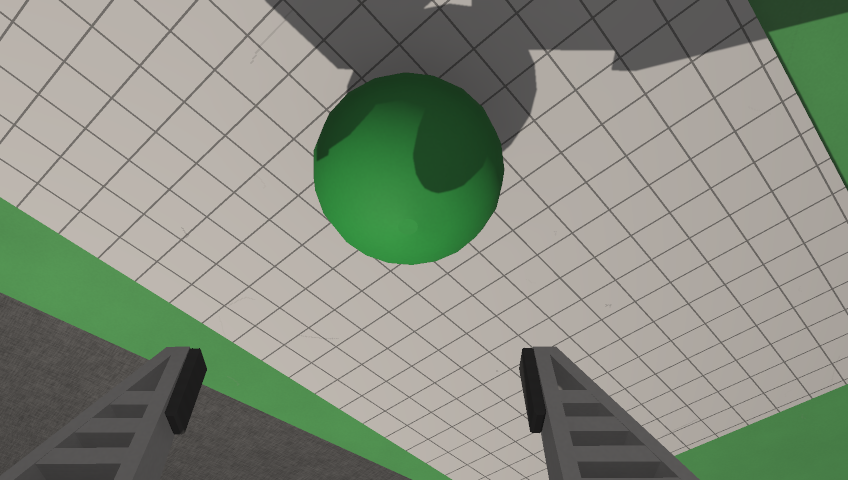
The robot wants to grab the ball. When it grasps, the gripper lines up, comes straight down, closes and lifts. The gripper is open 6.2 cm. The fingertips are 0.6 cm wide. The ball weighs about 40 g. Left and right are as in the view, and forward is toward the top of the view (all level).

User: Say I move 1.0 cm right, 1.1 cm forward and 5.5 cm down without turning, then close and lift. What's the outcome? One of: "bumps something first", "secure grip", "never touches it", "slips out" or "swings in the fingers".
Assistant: secure grip

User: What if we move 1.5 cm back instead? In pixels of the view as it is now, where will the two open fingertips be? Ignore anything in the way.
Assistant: [220, 403] and [513, 402]

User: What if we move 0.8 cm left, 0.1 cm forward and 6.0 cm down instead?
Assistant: [234, 188] and [459, 189]

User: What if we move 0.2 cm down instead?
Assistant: [207, 350] and [518, 350]

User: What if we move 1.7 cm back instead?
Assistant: [222, 410] and [512, 409]

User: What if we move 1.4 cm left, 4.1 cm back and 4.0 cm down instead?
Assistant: [227, 345] and [439, 345]

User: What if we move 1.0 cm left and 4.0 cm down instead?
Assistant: [208, 234] and [457, 234]

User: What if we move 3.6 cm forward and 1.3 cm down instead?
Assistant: [178, 164] and [530, 165]
